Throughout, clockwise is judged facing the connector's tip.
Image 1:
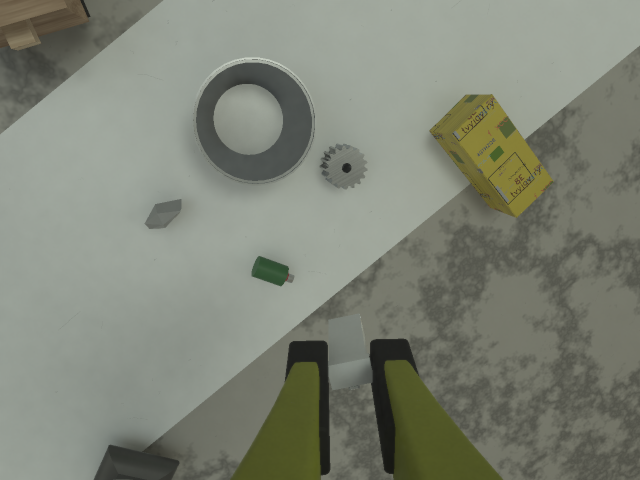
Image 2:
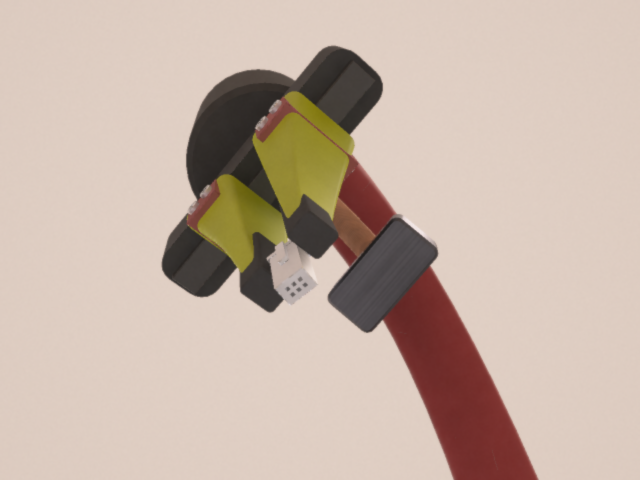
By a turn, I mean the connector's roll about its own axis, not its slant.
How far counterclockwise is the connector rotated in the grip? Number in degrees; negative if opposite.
-12
